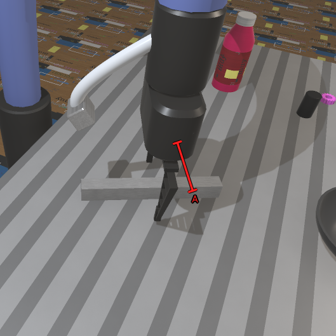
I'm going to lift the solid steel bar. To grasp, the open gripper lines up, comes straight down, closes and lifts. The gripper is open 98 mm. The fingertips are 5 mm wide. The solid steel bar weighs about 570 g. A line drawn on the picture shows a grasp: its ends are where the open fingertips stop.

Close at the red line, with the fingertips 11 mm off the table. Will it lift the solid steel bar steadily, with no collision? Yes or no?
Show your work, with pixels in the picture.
Open fingertips: (177, 142) and (192, 190)
Way in: a finger hits the solid steel bar at (192, 187).
Answer: No
